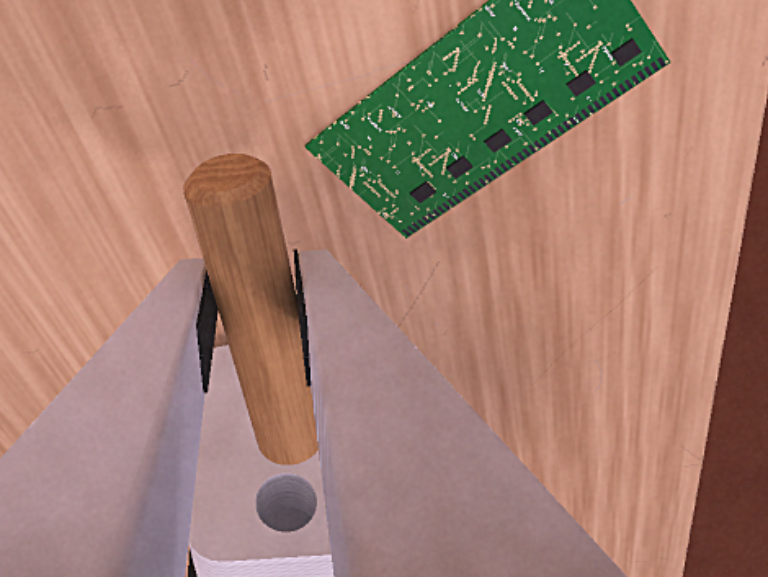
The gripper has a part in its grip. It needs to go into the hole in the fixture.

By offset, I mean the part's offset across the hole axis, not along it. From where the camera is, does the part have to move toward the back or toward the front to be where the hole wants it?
back
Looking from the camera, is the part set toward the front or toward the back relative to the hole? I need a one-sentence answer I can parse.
It is set toward the front.
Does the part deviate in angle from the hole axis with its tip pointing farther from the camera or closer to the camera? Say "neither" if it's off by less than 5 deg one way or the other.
neither
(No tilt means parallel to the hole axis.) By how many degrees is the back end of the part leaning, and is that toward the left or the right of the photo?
6°, toward the left.
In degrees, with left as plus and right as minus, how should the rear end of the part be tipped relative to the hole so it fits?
-6°
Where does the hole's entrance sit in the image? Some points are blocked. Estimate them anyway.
(286, 501)
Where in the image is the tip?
(291, 439)
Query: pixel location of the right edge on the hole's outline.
(316, 499)
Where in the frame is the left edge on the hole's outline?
(255, 503)
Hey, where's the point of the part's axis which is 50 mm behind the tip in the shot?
(257, 302)
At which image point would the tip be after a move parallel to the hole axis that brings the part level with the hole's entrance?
(296, 510)
